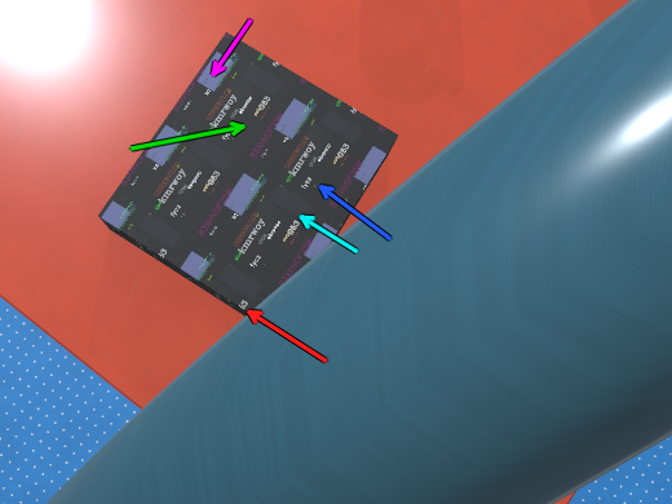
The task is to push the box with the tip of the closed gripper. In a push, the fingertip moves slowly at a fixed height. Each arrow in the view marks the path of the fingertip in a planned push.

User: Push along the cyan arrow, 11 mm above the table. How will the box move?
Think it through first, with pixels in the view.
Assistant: The push goes from (356, 250) to (301, 217).
In the view, it goes mostly left.
The center of mass is at (250, 183). Projected to the push's height, it's at (250, 188).
The push's line passes through the center of mass.
Pushing left, through the center of mass, slides it with almost no turn.
Answer: It slides along with almost no turn.
